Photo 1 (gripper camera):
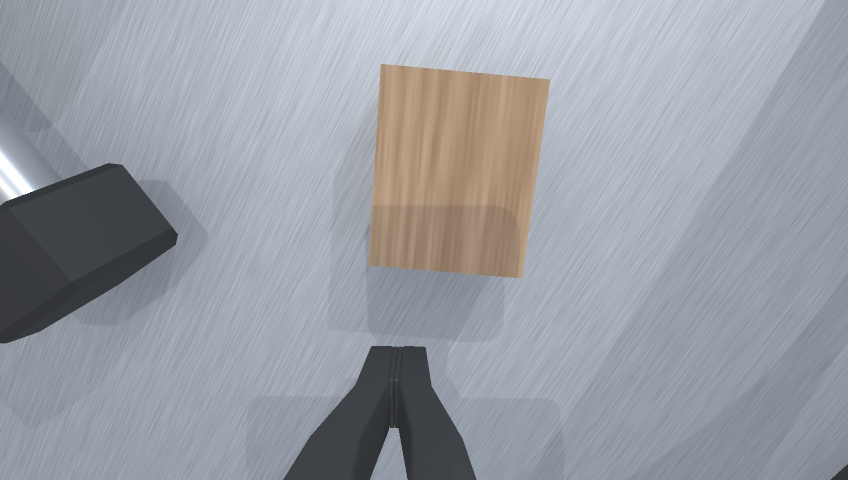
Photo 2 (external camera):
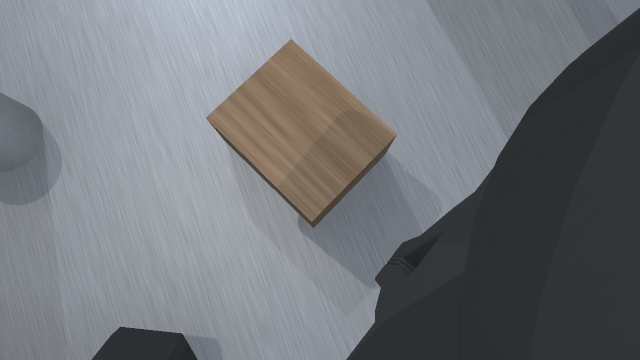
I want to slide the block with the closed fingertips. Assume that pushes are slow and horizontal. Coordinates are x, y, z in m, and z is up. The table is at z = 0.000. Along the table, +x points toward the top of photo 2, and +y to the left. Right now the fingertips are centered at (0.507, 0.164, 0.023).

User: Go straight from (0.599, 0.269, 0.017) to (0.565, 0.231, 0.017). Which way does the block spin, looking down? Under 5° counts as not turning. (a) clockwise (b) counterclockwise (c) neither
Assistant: b
